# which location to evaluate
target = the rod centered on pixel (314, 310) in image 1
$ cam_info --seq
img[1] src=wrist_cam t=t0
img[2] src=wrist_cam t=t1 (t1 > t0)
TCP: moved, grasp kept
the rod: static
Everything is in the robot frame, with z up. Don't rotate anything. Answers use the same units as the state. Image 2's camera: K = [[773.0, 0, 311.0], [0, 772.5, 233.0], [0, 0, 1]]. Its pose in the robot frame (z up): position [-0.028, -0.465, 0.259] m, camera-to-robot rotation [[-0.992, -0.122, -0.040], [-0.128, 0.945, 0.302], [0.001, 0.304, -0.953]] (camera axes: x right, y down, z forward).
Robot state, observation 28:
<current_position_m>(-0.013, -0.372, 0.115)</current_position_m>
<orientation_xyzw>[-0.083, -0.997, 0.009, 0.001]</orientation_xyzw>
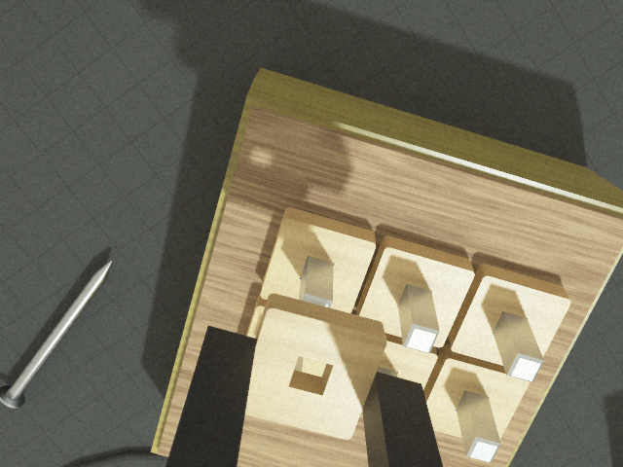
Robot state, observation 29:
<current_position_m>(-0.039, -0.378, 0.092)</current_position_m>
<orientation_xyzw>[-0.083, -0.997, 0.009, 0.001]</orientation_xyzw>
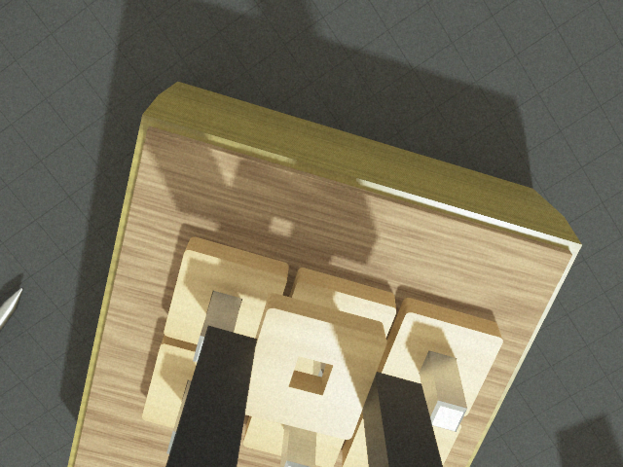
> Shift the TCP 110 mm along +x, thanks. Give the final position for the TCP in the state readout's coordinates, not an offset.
(0.071, -0.378, 0.092)
